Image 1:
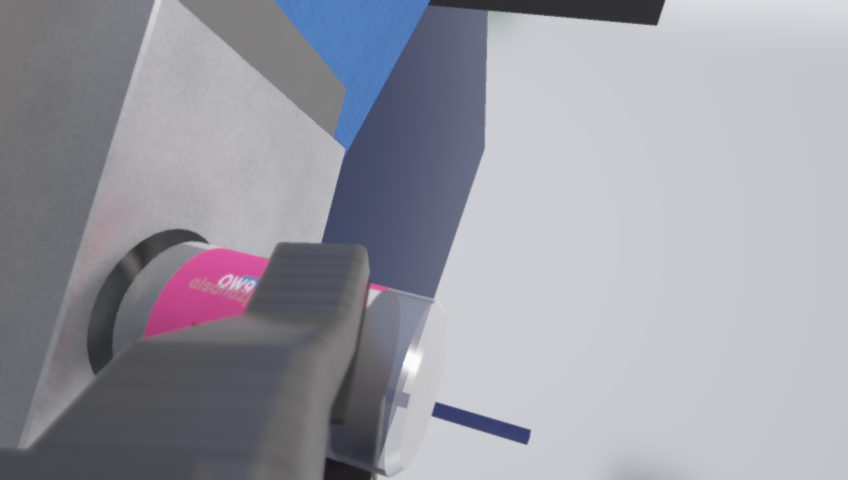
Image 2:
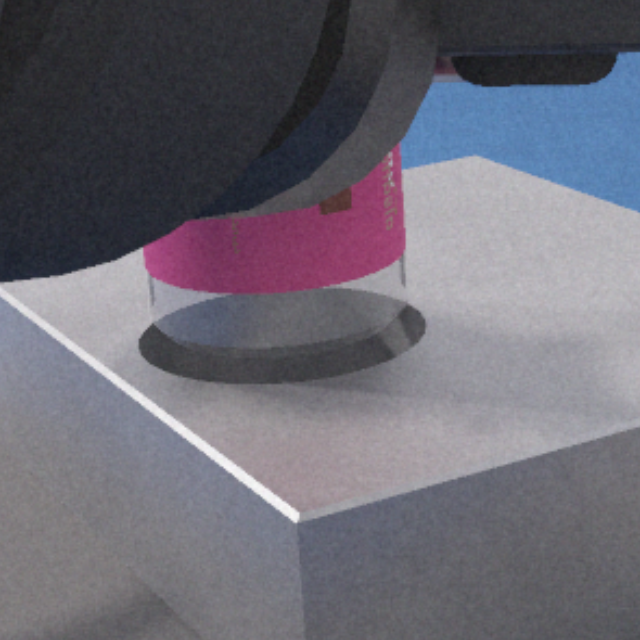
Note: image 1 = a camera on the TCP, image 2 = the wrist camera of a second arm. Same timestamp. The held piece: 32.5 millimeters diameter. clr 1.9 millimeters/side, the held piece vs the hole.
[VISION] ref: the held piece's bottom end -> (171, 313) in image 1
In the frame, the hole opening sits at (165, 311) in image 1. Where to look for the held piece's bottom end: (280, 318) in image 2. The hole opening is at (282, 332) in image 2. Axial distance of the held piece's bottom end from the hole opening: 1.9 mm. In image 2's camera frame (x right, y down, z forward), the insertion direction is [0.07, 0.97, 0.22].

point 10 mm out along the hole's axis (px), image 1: (204, 322)
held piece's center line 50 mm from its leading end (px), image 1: (389, 377)
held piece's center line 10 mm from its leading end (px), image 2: (274, 241)
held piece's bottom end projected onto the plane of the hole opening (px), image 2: (281, 332)
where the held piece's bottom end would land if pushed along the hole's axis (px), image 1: (164, 311)
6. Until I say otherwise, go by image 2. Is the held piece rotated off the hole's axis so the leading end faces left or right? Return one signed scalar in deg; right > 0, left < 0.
0
